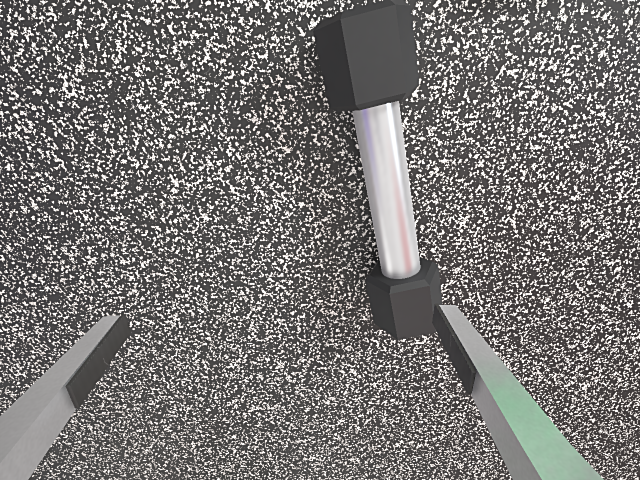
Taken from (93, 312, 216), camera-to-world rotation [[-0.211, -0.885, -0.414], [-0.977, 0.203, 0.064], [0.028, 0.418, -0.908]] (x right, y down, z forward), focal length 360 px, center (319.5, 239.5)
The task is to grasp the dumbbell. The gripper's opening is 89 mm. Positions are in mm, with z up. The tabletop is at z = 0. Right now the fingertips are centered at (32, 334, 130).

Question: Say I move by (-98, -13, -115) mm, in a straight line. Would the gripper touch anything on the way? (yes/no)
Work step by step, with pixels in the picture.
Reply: Path of the gripper's tip: (282, 318) to (347, 324)
Height above the table: 130 mm to 15 mm
After 118 mm, a finger hits the dumbbell at (415, 316).
Answer: yes

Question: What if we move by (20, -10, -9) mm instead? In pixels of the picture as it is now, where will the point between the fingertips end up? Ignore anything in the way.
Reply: (301, 239)

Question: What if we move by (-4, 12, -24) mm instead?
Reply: (256, 292)
